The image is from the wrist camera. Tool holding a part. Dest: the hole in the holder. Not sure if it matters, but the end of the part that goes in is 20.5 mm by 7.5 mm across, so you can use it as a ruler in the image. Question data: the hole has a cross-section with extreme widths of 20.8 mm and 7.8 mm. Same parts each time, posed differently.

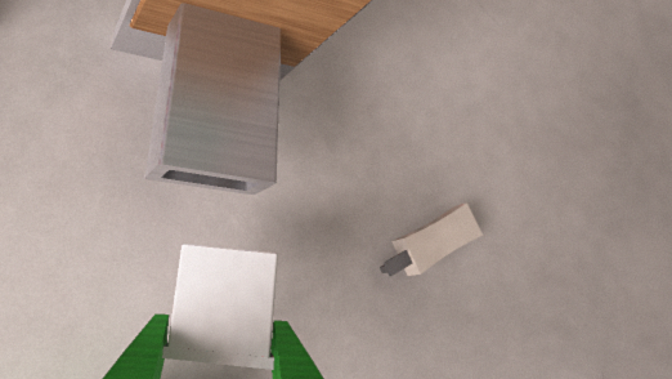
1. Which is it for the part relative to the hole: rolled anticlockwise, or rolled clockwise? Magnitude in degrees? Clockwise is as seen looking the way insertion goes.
21° anticlockwise
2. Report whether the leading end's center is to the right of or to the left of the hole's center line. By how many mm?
6 mm right
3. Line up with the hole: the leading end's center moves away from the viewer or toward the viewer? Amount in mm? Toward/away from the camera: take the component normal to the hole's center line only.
4 mm toward
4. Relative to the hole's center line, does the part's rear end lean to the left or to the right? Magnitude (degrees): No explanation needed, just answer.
2° left
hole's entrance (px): (210,180)

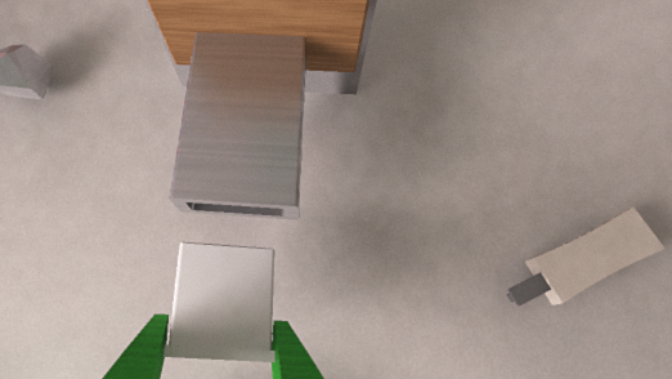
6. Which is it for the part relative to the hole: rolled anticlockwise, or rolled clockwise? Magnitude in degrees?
12° clockwise
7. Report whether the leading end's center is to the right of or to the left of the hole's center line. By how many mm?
1 mm left
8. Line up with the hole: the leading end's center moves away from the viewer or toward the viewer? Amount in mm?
7 mm toward
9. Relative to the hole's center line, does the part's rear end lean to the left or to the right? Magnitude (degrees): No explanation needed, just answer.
2° right
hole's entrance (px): (236,209)

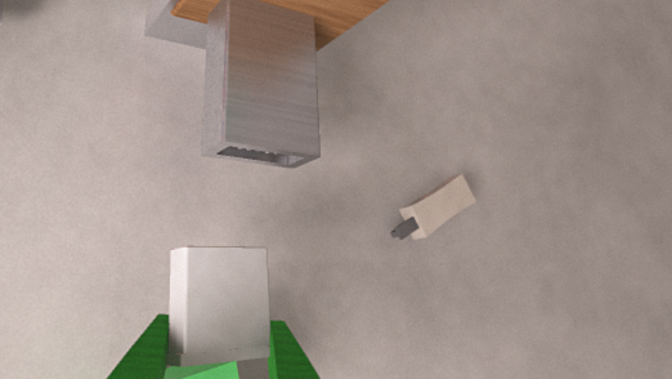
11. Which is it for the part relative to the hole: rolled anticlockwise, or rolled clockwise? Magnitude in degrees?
6° clockwise
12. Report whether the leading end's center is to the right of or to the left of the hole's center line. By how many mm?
9 mm left
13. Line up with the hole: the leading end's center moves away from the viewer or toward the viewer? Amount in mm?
5 mm away
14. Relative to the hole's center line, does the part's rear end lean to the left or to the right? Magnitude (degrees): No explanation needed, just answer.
3° right
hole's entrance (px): (260,155)

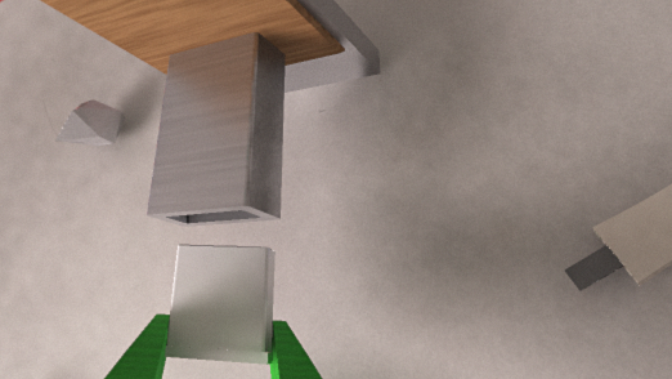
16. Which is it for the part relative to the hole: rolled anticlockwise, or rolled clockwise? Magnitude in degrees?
19° clockwise
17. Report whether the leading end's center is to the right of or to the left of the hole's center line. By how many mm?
4 mm right
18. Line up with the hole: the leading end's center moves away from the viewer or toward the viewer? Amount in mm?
5 mm toward
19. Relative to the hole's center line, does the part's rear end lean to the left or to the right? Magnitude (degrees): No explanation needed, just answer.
0°
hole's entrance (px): (212,217)

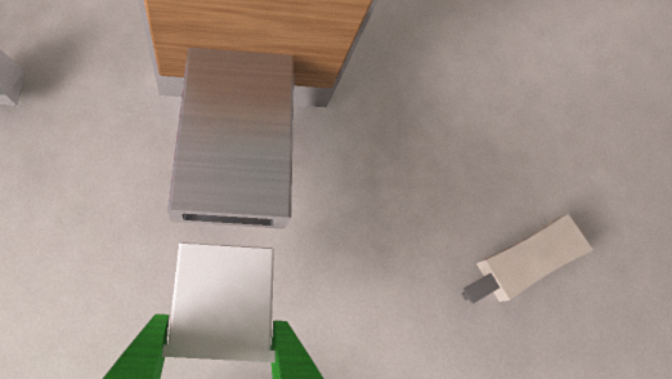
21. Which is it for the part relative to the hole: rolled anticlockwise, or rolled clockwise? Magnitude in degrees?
0°
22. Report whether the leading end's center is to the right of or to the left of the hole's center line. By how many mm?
0 mm
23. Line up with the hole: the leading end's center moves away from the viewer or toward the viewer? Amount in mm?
0 mm
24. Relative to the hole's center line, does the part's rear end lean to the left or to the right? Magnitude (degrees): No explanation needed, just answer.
0°
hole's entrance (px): (228,219)

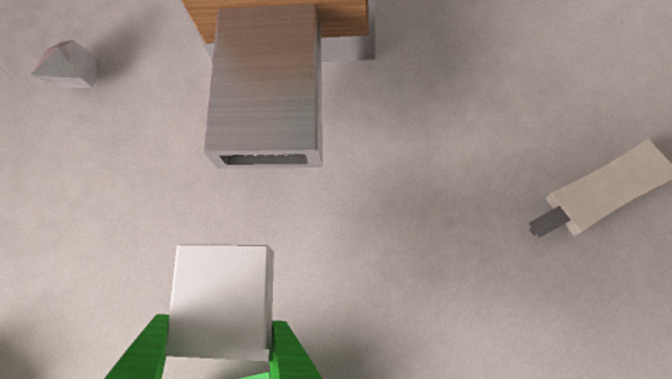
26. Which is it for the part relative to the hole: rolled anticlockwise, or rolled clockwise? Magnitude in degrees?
0°
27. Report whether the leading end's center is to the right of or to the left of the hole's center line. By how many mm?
8 mm left
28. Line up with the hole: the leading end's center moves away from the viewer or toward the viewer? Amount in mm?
0 mm
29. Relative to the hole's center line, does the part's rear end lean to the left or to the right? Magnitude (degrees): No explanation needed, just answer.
0°
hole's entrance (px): (264,159)
